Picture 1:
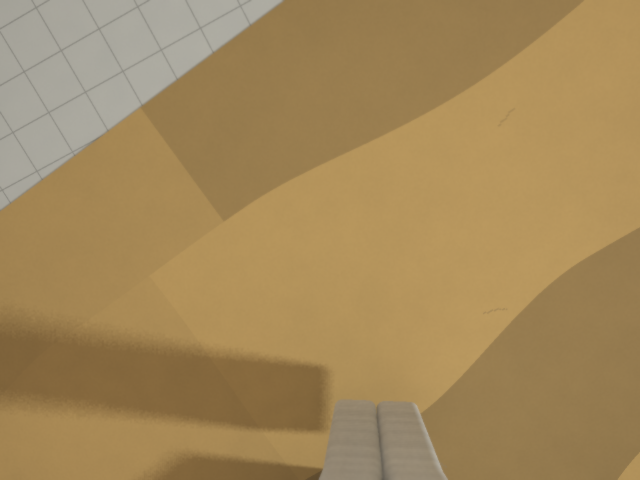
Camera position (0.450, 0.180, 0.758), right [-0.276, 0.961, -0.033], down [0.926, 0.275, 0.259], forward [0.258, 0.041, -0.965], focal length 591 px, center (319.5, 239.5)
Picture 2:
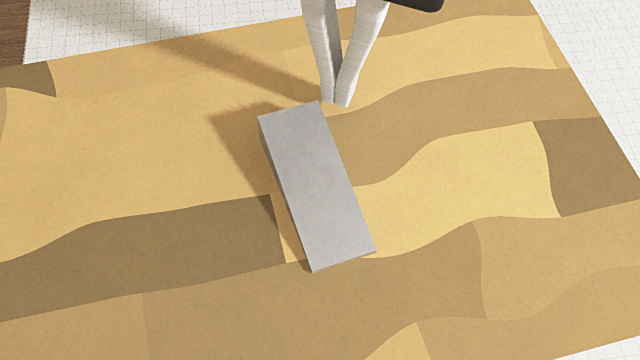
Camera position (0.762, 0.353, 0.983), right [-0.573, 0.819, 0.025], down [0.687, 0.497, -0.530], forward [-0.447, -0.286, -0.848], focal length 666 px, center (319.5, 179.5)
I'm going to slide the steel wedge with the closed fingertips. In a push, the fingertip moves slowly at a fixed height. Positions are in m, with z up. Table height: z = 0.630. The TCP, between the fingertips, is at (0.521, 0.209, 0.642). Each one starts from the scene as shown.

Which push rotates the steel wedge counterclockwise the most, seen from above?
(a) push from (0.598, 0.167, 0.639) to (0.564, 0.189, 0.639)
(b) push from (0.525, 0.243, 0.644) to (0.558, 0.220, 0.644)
(b)

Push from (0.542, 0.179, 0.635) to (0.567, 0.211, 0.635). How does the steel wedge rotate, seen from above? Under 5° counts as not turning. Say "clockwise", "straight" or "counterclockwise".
straight

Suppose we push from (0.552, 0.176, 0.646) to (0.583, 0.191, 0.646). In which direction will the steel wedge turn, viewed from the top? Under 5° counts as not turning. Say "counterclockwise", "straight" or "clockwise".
counterclockwise

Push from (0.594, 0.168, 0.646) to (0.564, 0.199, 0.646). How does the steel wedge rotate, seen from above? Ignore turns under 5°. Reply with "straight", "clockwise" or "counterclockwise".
clockwise

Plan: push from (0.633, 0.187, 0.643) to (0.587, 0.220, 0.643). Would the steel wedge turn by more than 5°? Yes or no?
No

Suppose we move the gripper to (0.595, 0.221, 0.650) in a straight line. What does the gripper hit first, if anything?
The steel wedge

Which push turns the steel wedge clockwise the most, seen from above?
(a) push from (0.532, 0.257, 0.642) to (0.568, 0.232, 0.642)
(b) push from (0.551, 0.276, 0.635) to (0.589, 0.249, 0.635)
(b)

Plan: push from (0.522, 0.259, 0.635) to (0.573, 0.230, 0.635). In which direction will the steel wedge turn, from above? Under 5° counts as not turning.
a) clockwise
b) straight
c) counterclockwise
b

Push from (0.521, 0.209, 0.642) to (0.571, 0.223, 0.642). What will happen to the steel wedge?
It slides, and turns counterclockwise by about 15° (seen from above).

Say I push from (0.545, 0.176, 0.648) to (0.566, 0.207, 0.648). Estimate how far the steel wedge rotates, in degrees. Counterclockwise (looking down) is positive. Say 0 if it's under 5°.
0

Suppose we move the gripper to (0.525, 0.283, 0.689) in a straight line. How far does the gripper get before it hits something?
All the way

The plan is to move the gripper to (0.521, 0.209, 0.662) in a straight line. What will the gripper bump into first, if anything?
Nothing
